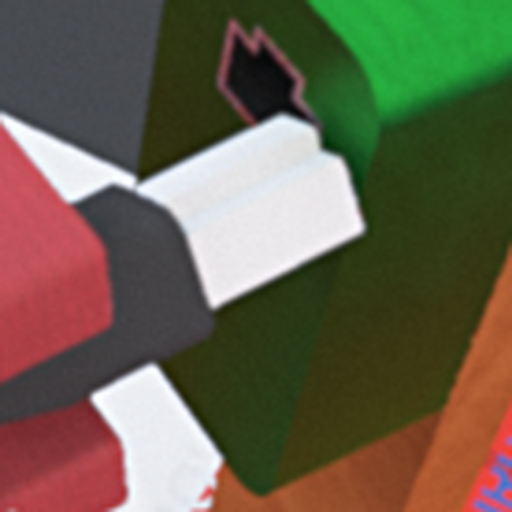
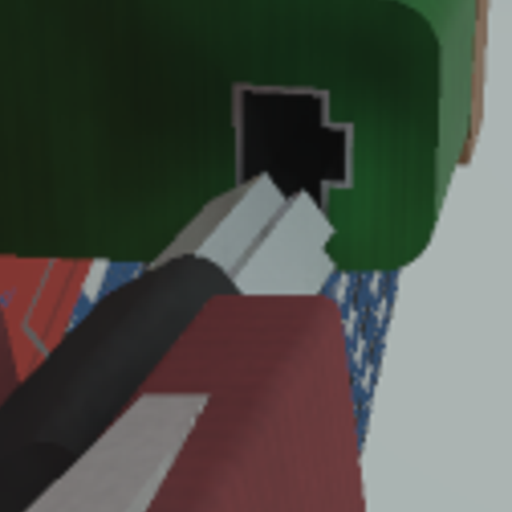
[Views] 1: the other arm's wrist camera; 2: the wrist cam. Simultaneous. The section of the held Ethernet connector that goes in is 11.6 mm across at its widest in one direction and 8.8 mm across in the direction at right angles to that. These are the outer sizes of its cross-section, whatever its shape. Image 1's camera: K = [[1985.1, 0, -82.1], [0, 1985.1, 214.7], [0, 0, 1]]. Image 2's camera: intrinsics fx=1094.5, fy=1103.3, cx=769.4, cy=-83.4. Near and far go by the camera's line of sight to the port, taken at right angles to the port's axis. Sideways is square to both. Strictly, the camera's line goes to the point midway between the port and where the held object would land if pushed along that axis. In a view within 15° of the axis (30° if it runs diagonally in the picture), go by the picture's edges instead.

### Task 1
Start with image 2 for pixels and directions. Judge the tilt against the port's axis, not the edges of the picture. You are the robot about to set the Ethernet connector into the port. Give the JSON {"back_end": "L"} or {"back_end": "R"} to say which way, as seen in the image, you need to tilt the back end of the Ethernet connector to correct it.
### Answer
{"back_end": "R"}
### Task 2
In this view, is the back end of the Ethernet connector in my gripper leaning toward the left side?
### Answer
Yes
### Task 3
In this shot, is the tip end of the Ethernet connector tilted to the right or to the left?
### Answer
It's tilted to the right.
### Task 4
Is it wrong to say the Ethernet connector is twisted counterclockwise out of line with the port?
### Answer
No
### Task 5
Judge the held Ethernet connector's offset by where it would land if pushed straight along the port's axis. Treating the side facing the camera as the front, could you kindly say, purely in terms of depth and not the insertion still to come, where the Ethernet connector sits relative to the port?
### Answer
Behind it
